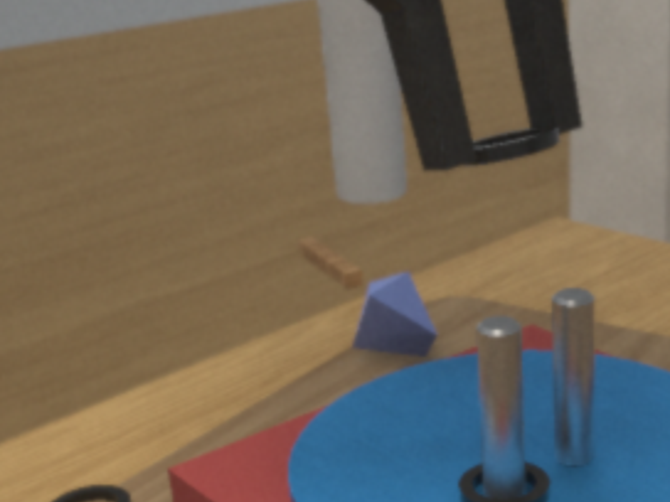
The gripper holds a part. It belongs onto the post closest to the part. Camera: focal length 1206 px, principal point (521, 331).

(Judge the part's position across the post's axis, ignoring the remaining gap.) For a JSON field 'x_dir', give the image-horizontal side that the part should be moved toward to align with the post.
left
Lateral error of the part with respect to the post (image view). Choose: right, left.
Right
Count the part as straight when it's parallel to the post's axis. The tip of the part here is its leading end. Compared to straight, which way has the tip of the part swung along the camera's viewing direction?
Toward the camera
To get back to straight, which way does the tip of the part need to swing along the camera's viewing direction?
Away from the camera
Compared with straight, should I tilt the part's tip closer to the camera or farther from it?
Farther from the camera.
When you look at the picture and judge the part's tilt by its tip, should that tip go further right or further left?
The tip should go further left.
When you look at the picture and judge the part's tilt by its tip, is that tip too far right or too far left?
The tip is too far right.
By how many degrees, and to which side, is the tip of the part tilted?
10° to the right
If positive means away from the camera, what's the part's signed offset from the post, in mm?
-4.3 mm
